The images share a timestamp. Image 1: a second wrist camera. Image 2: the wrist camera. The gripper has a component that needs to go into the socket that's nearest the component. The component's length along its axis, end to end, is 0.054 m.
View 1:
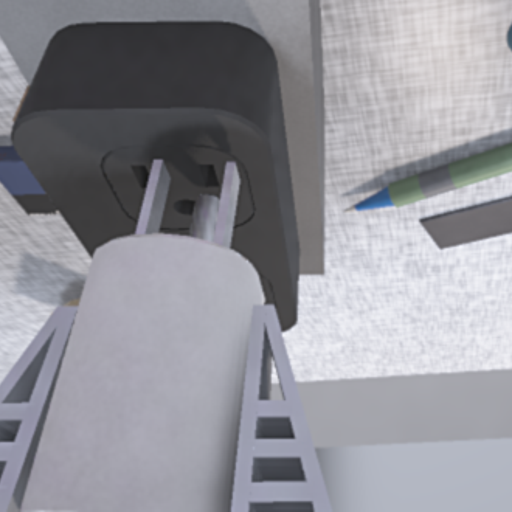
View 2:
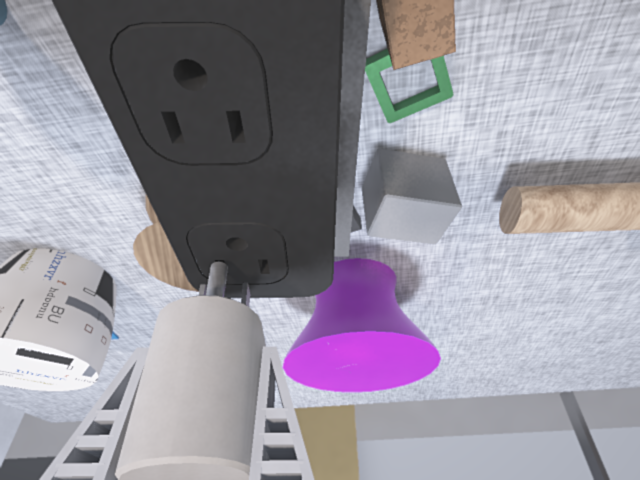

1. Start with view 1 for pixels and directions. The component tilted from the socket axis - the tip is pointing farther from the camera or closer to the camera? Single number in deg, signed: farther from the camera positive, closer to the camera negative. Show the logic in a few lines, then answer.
Tip at (203, 183)
50 mm back along its center line: (144, 495)
If it were straight, that would be at (154, 491)
The difference has a component of 5.3 px farther from the camera
At about 1.24 px/mm, that's 5.3 / 1.24 = 4.3 mm
Its back end leans asin(4.3 / 50) = 5° that way, so its tip points closer to the camera
Answer: -5
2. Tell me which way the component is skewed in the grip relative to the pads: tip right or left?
Right
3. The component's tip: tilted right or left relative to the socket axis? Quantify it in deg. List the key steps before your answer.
Tip at (203, 183)
50 mm back along its center line: (144, 495)
If it were straight, that would be at (154, 491)
The difference has a component of 9.0 px left
At about 7.59 px/mm, that's 9.0 / 7.59 = 1.2 mm
Its back end leans asin(1.2 / 50) = 1° that way, so its tip points right
Answer: Right, 1 degree
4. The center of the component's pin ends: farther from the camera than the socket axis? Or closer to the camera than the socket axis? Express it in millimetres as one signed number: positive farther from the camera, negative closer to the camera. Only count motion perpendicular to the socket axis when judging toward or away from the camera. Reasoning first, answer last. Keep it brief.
View 1: tip at (203, 183), socket at (181, 191)
View 2: tip at (223, 278), socket at (240, 256)
Let g be the gap along the axis, d the offset away from view 1's camera, and s the offset to the right in view 1
s ≈ 3.7 mm
In view 1 it looks -2.1 mm out along the axis: 0.84 g + 0.54 d - 0.01 s = -2.1
In view 2 it looks 7.1 mm out along the axis: 0.81 g - 0.59 d - 0.02 s = 7.1
Solving: g = 2.8 mm, d = -8.2 mm
Answer: -8.2
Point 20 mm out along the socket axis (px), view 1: (164, 285)
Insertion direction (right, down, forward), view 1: [-0.01, -0.78, 0.63]
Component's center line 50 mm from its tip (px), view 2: (196, 466)
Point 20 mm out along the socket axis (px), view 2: (231, 319)
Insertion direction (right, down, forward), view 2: [-0.01, -0.77, 0.64]
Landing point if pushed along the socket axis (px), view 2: (224, 270)
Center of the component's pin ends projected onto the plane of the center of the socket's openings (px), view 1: (205, 170)
